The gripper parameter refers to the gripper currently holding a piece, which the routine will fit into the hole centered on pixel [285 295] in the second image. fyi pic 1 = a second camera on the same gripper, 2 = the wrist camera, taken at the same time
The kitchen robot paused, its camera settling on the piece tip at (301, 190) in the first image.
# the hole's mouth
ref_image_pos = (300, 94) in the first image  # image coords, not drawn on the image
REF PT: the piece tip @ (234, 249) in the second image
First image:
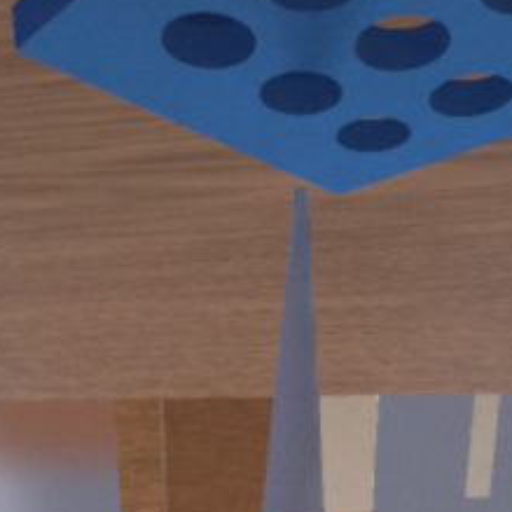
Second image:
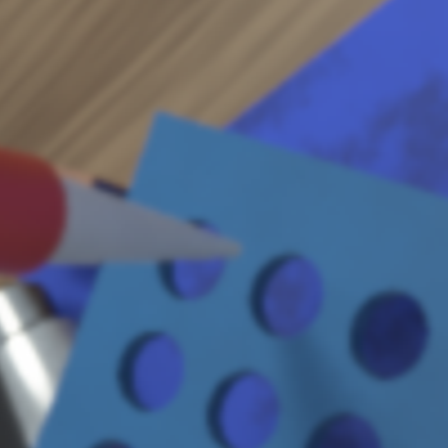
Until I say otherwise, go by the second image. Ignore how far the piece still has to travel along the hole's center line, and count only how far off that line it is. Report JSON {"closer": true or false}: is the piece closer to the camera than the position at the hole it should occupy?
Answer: {"closer": false}

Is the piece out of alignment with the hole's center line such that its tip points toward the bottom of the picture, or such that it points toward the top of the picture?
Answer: up

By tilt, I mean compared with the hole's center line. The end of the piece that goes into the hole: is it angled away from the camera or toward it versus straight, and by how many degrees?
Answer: Away from the camera, 5°

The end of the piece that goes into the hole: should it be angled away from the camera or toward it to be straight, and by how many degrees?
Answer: Toward the camera, 5°
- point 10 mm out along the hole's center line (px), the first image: (299, 176)
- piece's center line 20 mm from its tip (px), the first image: (298, 328)
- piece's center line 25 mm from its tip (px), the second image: (143, 235)
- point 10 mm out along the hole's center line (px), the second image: (251, 286)
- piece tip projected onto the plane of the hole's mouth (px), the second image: (268, 260)
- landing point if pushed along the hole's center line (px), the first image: (303, 115)

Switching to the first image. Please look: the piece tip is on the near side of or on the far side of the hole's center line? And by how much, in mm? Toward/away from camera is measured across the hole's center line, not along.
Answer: 6.2 mm to the far side

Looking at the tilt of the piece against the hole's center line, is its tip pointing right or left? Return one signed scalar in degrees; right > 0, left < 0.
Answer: 0

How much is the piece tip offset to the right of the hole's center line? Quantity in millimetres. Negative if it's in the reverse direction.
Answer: 0.5

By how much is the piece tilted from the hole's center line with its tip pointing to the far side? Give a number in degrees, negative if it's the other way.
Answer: 6

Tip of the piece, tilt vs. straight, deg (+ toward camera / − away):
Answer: -6°
